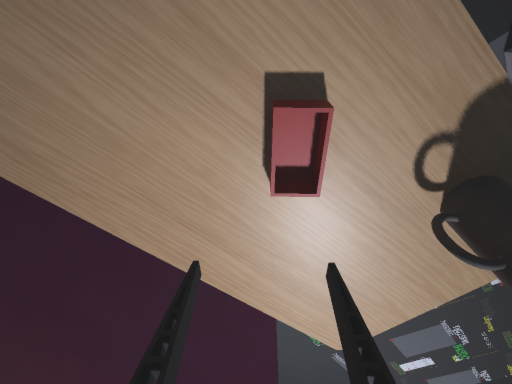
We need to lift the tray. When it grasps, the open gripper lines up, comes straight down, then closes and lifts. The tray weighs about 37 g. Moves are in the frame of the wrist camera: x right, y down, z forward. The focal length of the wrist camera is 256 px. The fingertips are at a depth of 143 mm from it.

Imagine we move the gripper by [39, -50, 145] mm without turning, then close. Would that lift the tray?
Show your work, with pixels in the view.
Open fingertips: [262, 185] and [326, 186]
Their height above the table: 8 mm
Way in: clear.
The fingers overlap it by 19 mm from their tips.
Width at the pads: 52 mm
Once gripped, the pads press on it head-on.
Weight: about 37 g
Center of mass: [297, 149], 44 mm horizontally from the middle of where it's gripped
The pads can hold that.
Answer: Yes.
